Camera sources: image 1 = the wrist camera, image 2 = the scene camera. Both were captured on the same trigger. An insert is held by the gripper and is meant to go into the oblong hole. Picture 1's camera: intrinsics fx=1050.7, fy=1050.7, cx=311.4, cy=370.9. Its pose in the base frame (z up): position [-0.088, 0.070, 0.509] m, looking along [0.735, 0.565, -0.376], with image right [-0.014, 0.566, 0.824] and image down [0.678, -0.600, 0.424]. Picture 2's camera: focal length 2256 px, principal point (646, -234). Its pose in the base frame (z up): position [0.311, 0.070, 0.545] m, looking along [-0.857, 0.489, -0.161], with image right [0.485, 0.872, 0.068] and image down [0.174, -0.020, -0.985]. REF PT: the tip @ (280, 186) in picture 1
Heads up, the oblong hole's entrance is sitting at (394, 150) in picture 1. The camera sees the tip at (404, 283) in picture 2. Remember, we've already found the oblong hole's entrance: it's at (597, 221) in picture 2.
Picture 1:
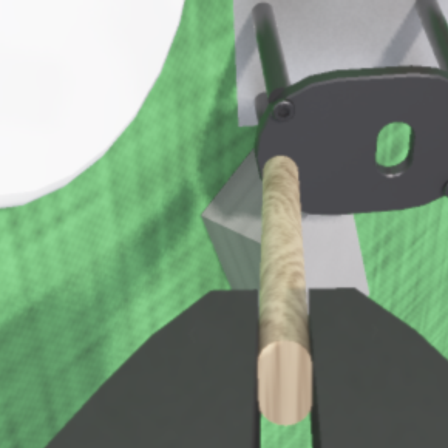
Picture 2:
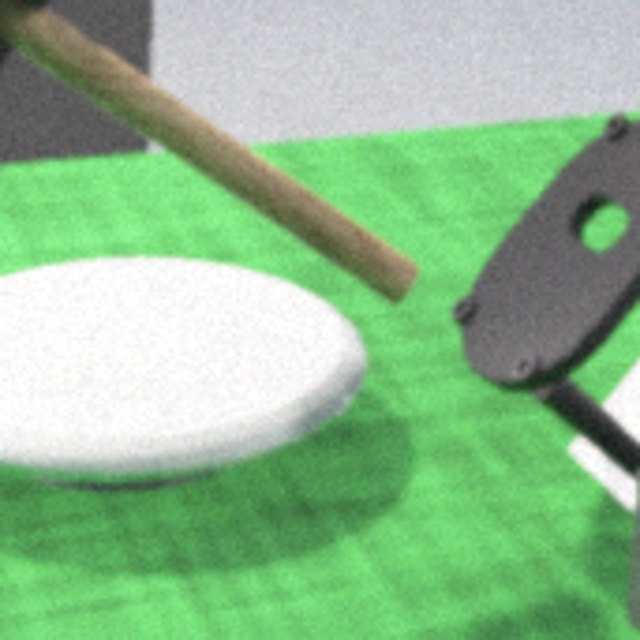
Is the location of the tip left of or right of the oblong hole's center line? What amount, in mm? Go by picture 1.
Left, 22.7 mm
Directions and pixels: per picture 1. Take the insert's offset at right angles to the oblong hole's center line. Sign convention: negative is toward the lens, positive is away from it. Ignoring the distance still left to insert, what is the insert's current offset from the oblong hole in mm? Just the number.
-10.8
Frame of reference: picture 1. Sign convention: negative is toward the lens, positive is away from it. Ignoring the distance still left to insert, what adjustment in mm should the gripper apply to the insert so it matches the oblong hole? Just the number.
10.8
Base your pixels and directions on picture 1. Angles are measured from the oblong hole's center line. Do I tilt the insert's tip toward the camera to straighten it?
Yes.
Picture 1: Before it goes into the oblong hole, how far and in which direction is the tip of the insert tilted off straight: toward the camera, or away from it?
20.3° away from the camera
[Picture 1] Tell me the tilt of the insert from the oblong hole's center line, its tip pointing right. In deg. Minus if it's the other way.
1.1
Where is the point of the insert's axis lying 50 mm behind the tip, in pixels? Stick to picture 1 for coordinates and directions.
(283, 298)
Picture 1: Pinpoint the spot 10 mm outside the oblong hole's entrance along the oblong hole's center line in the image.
(404, 180)
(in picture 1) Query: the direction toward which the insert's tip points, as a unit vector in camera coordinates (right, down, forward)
[-0.03, -0.47, 0.88]
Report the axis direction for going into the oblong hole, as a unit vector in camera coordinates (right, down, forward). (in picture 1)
[-0.14, -0.73, 0.67]
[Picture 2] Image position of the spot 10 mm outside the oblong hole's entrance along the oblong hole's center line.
(555, 183)
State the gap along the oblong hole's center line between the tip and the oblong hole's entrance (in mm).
15.6 mm
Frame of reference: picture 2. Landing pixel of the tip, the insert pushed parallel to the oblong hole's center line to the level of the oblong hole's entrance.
(473, 341)
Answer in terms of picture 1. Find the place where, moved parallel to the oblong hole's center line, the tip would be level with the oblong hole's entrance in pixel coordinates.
(271, 137)
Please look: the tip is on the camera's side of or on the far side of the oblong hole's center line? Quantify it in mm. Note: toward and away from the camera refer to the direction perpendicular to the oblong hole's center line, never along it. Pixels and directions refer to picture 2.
Far side, 4.8 mm
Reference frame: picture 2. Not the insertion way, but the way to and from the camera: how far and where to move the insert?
4.8 mm closer to the camera
